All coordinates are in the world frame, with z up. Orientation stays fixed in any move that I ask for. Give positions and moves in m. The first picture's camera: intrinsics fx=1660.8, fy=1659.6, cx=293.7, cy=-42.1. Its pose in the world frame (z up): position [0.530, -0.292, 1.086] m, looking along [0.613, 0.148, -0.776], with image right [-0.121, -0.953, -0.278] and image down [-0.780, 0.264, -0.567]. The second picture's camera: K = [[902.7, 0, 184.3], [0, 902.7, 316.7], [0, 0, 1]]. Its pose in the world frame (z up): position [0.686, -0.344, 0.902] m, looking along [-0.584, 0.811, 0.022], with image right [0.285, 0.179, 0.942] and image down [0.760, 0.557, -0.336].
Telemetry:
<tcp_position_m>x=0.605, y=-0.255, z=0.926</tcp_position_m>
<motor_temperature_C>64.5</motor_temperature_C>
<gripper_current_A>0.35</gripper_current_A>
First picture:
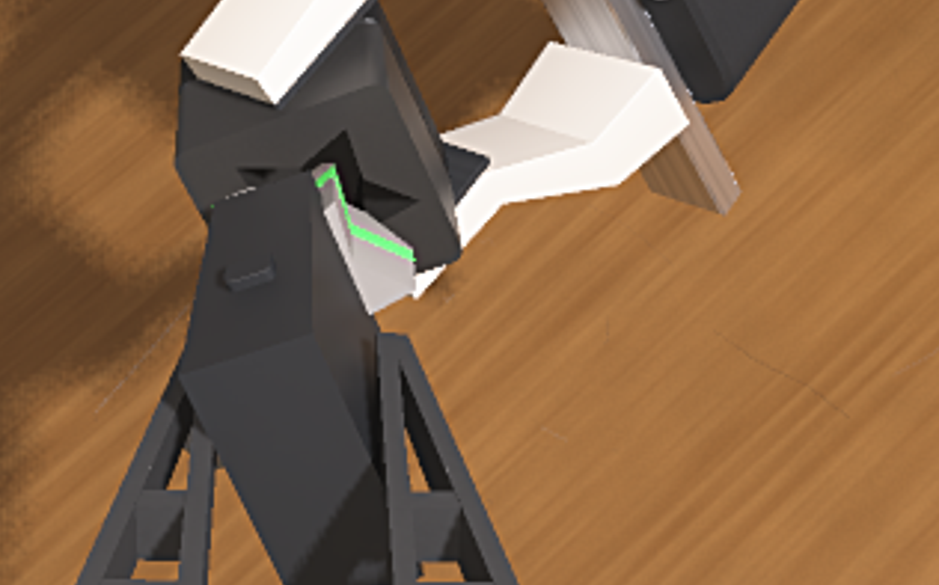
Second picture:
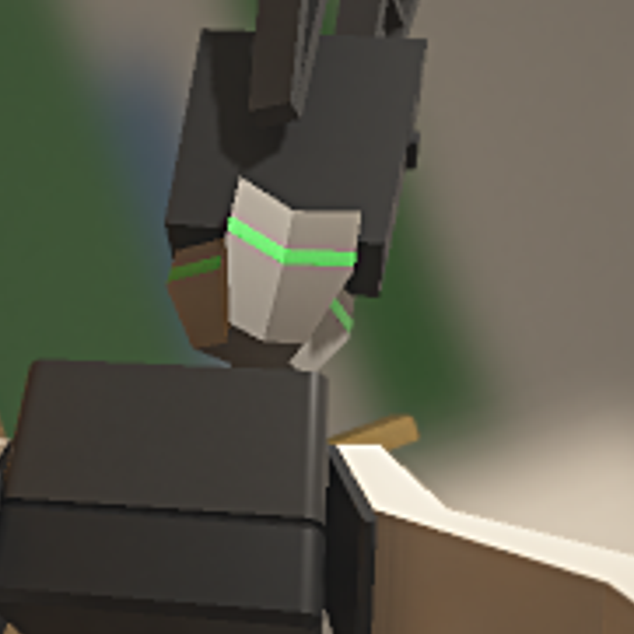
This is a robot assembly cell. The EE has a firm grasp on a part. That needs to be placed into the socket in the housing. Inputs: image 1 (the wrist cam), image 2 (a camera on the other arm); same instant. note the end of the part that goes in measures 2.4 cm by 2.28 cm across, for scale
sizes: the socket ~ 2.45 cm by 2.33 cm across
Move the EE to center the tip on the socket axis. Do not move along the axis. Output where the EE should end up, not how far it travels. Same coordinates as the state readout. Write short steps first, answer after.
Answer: Now at x=0.605, y=-0.255, z=0.926
Move by x=-0.003, y=0.000, z=-0.006
x: 0.605 - 0.003 = 0.602
y: -0.255 + 0.000 = -0.255
z: 0.926 - 0.006 = 0.920
Answer: x=0.602, y=-0.255, z=0.920

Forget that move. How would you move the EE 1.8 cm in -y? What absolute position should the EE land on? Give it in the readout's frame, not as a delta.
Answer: x=0.605, y=-0.273, z=0.926
